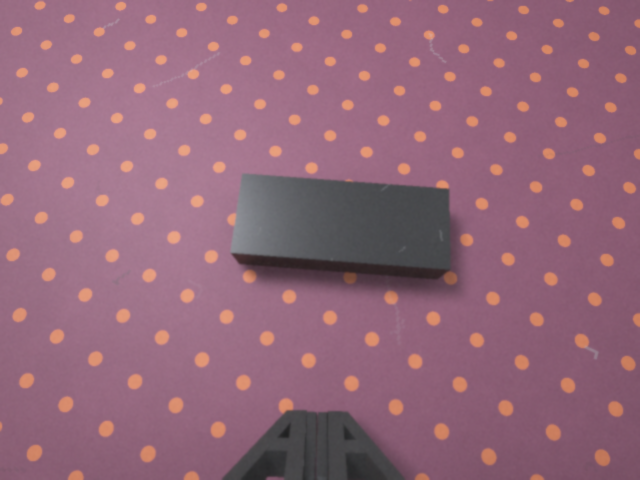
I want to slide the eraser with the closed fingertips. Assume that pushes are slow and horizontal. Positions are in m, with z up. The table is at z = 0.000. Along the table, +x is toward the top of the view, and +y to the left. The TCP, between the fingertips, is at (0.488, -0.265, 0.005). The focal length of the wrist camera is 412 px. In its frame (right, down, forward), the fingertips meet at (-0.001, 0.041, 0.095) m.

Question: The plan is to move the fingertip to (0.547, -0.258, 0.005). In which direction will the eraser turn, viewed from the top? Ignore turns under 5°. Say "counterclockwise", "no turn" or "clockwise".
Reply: clockwise

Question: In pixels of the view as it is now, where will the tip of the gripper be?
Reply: (293, 183)
